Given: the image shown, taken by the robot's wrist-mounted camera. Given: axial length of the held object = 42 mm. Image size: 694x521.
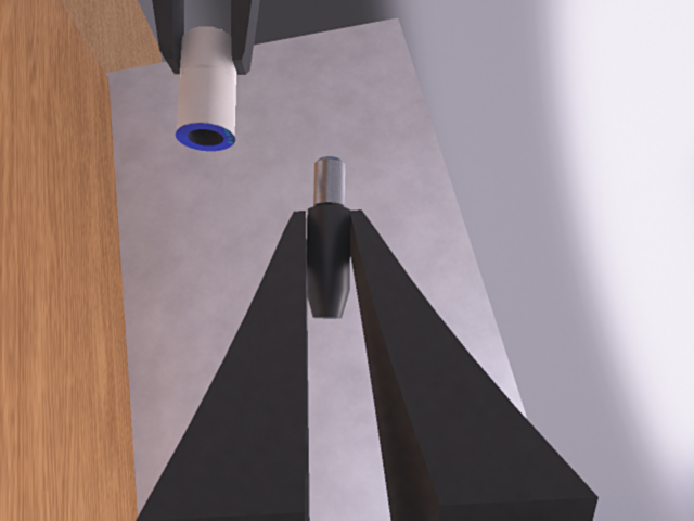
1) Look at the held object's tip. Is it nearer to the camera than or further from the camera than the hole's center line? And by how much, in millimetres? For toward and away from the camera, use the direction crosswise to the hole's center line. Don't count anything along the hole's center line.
Further, 9.1 mm
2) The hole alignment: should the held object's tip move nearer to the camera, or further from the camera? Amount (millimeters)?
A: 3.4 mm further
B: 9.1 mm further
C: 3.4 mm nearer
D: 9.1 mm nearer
D
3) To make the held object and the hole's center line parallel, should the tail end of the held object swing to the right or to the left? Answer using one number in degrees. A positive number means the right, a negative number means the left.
+1
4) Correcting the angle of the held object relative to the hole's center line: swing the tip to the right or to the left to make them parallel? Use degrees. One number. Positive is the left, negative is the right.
+1
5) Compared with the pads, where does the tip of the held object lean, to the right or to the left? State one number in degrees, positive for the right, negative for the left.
+3
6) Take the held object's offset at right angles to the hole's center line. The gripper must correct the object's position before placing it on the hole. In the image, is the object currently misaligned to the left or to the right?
To the right
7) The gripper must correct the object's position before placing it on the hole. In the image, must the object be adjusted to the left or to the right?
To the left
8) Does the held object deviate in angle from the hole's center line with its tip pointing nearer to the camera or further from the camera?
Nearer
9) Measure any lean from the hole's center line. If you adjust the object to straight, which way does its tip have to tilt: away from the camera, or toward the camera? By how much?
Away from the camera, 7 degrees
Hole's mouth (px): [205, 137]
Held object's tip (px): [329, 160]
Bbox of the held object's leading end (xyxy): [319, 156, 340, 163]
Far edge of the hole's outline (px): [207, 145]
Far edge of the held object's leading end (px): [328, 163]
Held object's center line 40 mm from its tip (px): [327, 308]
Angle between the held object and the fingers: 57°
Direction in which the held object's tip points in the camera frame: [0.01, -0.99, 0.16]
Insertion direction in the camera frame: [-0.03, -0.96, 0.27]
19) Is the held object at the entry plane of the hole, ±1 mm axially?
Yes
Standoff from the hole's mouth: 0.5 mm
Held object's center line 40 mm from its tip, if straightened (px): [333, 306]
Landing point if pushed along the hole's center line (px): [329, 158]
